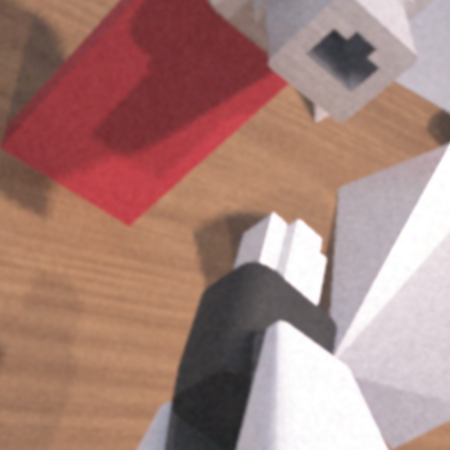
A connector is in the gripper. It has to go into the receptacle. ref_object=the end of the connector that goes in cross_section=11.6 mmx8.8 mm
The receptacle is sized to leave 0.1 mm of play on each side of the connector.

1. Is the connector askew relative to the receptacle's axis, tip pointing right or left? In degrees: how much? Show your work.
Tip at (285, 245)
30 mm back along its center line: (250, 389)
If it were straight, that would be at (297, 401)
The difference has a component of 43.9 px left
At about 7.46 px/mm, that's 43.9 / 7.46 = 5.9 mm
Its back end leans asin(5.9 / 30) = 11° that way, so its tip points right
So: 11 deg right

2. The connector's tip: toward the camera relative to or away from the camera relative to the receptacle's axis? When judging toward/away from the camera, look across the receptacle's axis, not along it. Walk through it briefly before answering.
Tip at (285, 245), receptacle at (342, 61)
Gap along the axis ≈ 36.1 mm
Pushed straight in, it lands at (274, 108)
Its miss has a component of 36.8 px away from the camera
Scale that way ≈ 4.69 px/mm
Offset = 36.8 / 4.69 = 7.8 mm
So: away

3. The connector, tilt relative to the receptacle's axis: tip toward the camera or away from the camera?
away

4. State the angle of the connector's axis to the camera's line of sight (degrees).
41

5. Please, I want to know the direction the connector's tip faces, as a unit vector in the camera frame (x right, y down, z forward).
[0.18, -0.68, 0.71]

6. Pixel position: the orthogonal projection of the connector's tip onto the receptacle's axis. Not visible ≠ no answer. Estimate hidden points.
(366, 196)

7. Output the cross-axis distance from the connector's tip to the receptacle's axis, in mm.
15.3
